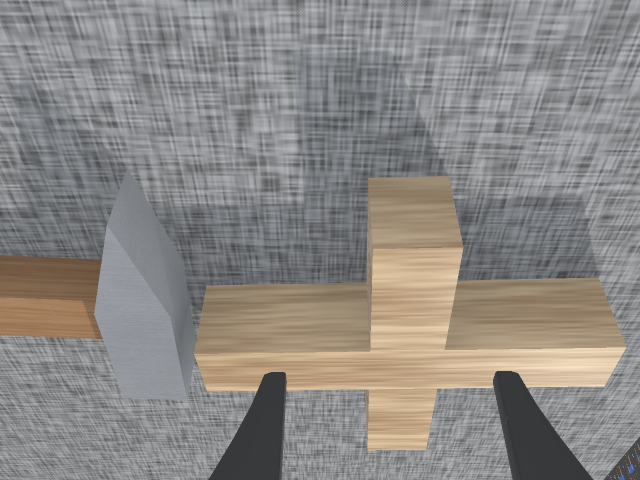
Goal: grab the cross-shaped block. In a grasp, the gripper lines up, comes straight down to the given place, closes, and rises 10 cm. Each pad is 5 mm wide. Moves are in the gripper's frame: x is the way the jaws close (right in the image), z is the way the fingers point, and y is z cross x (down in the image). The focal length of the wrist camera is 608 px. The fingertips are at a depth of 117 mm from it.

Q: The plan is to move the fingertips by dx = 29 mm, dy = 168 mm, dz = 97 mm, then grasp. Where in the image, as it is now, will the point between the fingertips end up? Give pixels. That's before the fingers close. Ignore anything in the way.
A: (414, 383)

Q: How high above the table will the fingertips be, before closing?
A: 8 mm

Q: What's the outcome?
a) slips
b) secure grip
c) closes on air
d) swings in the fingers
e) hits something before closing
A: e
